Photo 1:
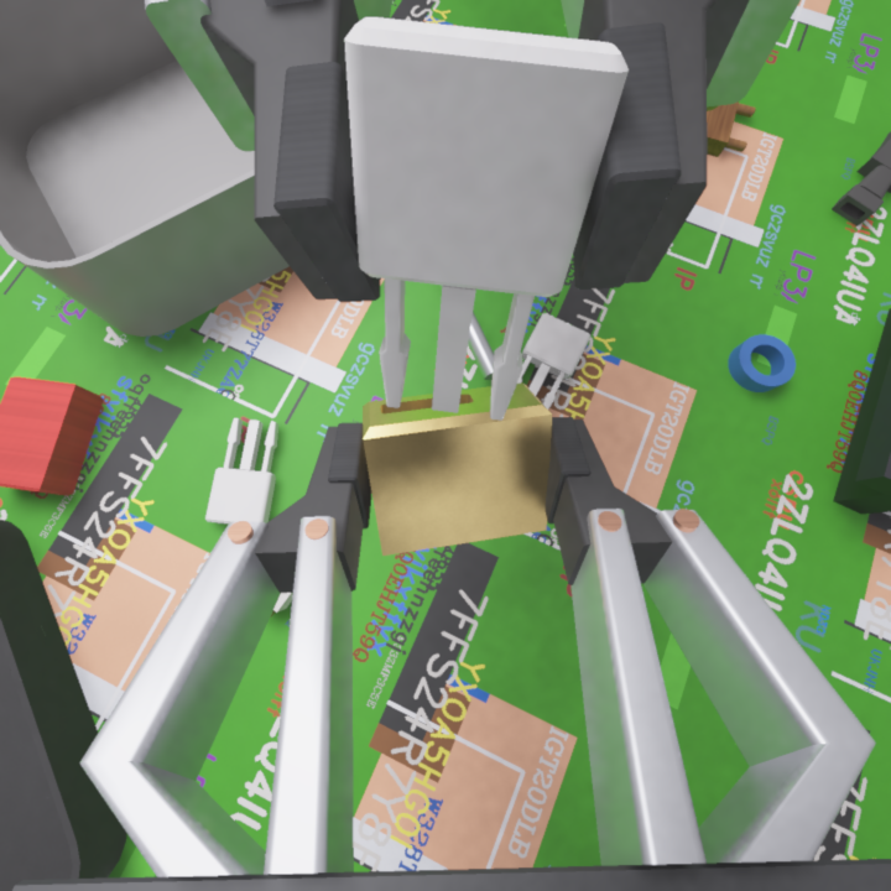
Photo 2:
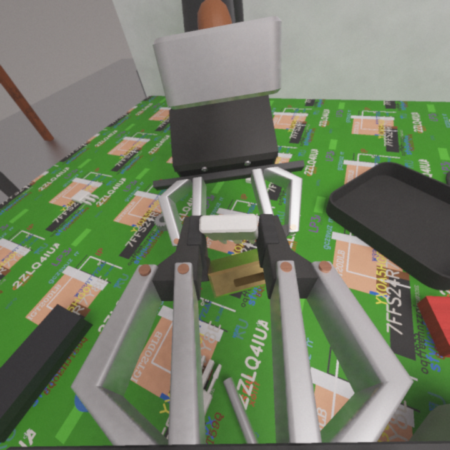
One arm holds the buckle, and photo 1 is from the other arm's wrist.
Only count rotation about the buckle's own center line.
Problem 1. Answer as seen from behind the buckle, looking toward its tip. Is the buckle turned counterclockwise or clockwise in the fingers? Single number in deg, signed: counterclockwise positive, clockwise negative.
-2
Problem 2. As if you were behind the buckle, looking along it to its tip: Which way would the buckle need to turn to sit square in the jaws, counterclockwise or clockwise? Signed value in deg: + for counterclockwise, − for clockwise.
2
